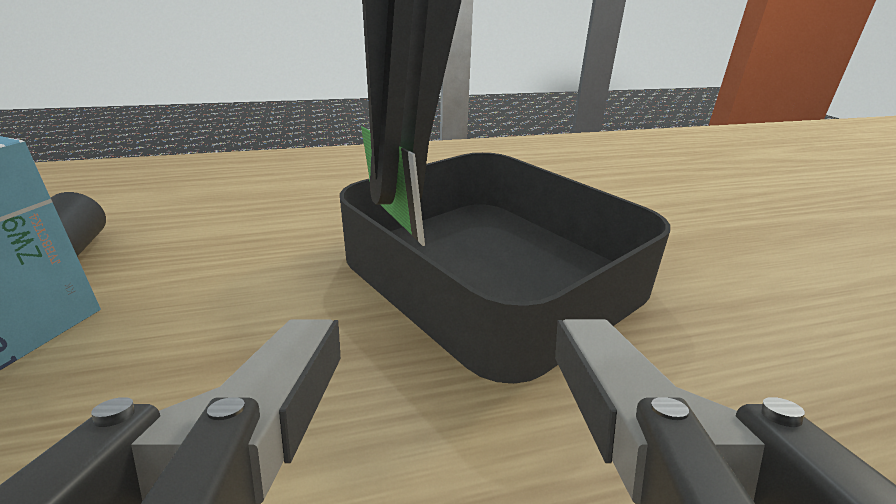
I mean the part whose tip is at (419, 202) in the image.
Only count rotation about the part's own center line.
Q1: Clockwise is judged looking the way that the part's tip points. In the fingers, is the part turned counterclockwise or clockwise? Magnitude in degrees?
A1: clockwise, 13°

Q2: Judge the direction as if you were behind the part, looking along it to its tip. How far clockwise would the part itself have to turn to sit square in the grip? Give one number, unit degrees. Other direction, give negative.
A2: -13

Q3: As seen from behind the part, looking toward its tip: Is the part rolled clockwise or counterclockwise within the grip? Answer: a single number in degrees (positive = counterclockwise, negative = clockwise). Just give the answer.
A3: -13

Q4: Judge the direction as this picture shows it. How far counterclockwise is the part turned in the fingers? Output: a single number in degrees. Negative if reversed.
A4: 13
